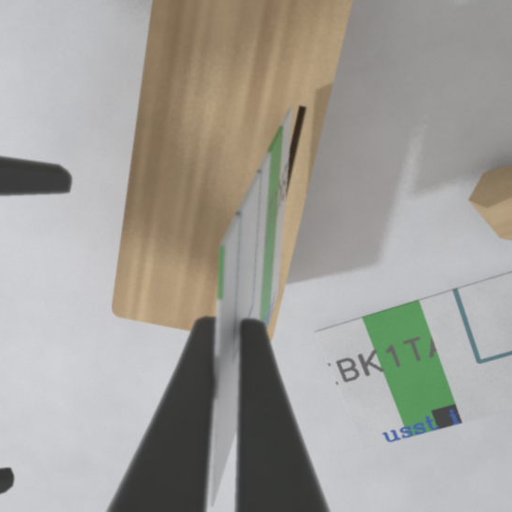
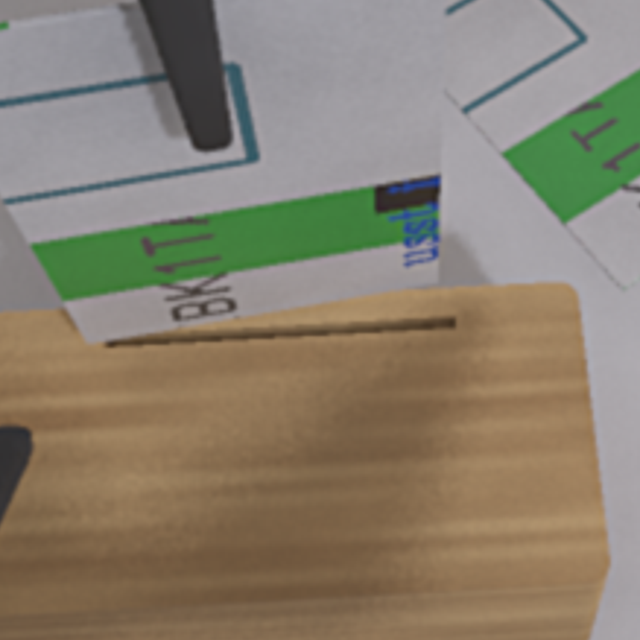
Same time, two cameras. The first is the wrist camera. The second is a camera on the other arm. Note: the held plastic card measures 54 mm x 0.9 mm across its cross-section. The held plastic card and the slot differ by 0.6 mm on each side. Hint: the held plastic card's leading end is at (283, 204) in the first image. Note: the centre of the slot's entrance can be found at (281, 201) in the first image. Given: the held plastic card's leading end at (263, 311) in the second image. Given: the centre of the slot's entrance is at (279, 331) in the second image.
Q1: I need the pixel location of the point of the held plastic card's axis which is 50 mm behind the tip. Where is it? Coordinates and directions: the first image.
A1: (251, 290)

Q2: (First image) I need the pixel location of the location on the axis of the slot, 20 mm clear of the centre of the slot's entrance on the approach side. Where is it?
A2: (280, 230)

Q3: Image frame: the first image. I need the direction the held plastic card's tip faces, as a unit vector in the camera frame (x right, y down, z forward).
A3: [0.19, -0.40, 0.90]

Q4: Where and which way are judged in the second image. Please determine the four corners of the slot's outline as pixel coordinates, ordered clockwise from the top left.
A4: (105, 335), (453, 316), (454, 328), (105, 347)

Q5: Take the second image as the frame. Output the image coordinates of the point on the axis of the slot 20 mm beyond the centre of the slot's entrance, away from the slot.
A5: (266, 268)

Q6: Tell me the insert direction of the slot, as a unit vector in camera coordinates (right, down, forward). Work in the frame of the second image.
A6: [0.02, 0.49, 0.87]

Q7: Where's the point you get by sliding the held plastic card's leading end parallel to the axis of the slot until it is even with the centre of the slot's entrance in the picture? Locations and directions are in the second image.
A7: (268, 331)

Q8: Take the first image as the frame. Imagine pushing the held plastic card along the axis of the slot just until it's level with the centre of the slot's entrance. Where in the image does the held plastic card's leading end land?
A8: (283, 195)

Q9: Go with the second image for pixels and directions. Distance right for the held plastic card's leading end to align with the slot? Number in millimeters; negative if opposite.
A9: 2

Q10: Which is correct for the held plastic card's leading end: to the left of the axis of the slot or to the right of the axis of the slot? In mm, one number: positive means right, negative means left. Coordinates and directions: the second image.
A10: -2

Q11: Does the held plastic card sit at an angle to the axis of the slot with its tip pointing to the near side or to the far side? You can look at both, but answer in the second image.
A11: Far side

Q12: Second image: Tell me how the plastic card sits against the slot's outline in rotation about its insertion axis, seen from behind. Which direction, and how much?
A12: Counterclockwise, 8 degrees

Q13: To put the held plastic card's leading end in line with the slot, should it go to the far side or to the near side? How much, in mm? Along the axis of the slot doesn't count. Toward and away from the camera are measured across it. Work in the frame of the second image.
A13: Near side, 1 mm

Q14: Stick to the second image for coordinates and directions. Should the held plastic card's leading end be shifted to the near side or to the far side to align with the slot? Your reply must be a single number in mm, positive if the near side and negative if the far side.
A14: 1

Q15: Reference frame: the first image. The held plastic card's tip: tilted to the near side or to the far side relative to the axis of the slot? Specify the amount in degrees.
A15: 0°
